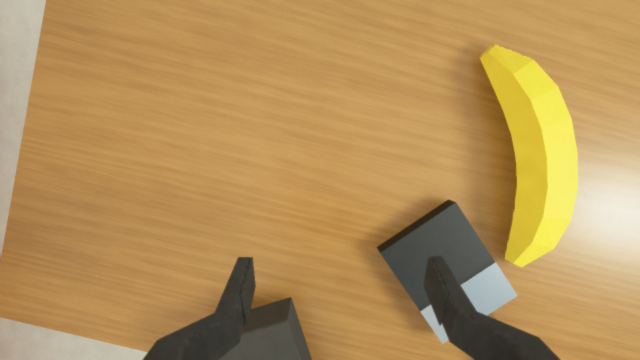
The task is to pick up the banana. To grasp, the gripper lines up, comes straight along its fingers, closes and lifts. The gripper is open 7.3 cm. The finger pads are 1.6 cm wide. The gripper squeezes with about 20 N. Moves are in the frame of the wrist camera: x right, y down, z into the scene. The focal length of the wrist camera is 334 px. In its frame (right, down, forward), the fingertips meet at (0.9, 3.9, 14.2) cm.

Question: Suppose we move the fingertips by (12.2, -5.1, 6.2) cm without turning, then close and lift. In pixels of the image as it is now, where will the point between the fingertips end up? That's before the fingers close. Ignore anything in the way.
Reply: (534, 160)

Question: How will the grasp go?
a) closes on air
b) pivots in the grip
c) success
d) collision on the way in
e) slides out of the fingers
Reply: c

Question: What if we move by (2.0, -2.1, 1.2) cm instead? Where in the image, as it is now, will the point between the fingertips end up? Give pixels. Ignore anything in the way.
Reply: (382, 218)

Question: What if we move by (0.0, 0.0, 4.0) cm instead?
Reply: (335, 251)
